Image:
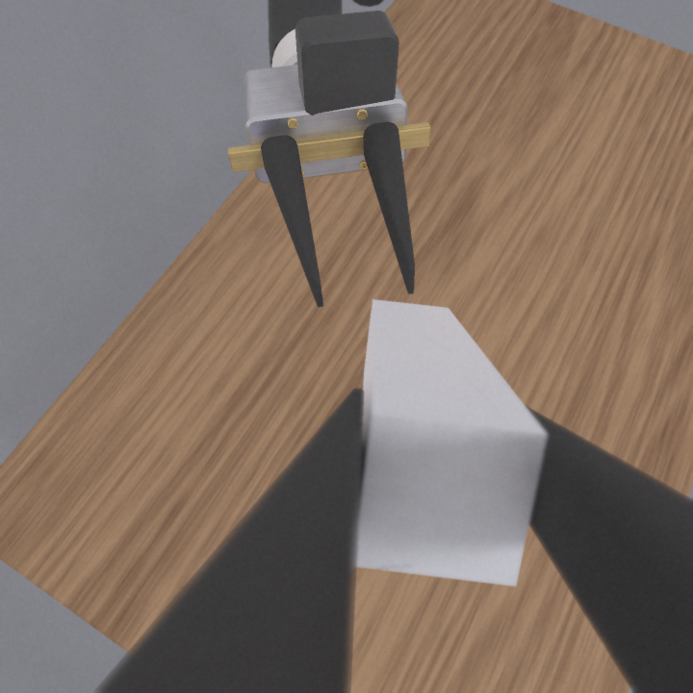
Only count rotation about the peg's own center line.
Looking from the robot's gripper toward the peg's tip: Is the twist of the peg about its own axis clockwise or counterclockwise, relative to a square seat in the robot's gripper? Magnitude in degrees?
Clockwise, 4°

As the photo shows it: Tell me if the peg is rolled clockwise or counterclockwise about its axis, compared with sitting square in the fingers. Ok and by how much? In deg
Clockwise, 4°
